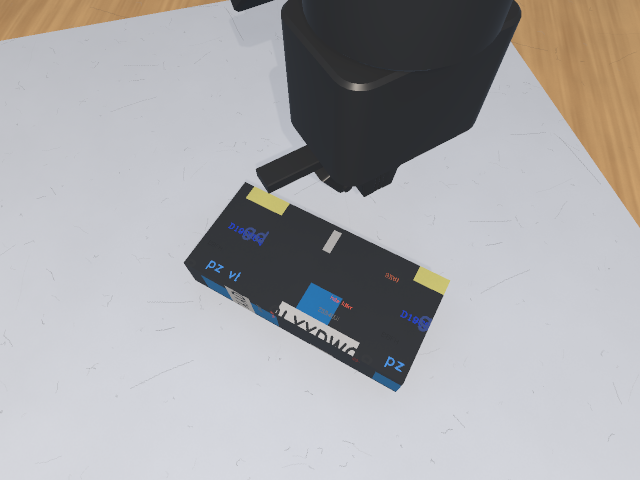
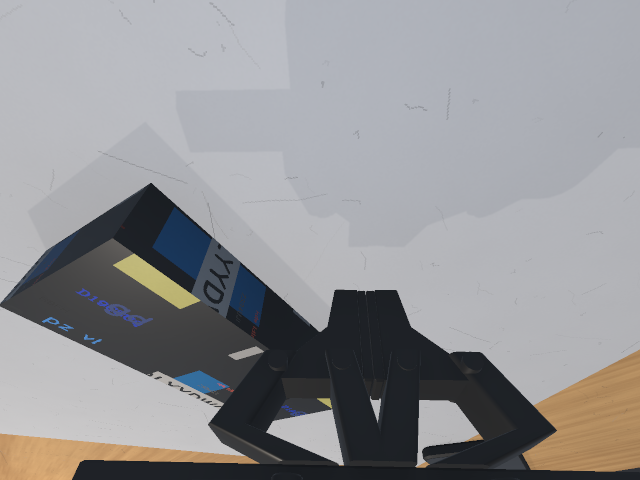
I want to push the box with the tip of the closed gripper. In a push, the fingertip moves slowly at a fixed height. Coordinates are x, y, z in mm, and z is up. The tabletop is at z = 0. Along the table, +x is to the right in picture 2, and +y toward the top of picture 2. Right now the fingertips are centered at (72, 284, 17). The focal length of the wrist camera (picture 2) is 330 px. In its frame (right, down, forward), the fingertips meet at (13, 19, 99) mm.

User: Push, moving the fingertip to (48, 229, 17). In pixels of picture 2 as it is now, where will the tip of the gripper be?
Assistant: (294, 378)

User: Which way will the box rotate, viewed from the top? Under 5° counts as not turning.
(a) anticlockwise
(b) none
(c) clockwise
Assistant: c

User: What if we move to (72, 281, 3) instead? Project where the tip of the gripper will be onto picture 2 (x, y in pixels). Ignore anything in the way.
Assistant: (360, 273)
